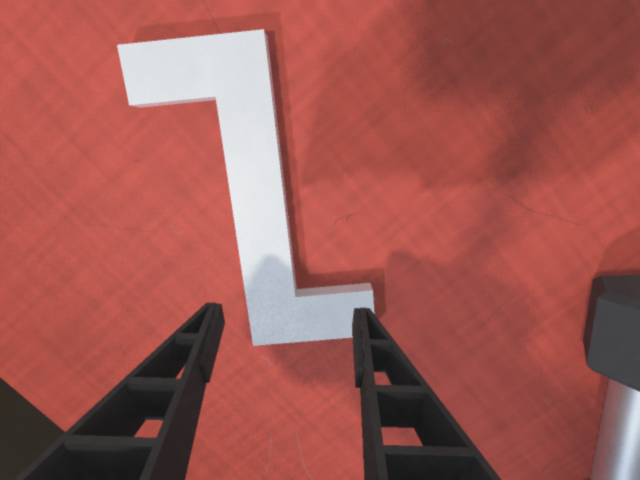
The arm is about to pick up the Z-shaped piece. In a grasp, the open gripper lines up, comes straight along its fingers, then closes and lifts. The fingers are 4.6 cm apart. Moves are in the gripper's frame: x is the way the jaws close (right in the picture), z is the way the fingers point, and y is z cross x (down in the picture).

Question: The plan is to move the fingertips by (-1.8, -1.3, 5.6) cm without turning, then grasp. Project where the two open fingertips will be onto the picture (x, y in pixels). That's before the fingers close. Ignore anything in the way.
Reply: (206, 195) and (309, 199)

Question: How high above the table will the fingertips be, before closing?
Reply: 0.9 cm

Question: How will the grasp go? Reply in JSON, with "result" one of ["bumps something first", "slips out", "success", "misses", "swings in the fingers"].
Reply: {"result": "success"}
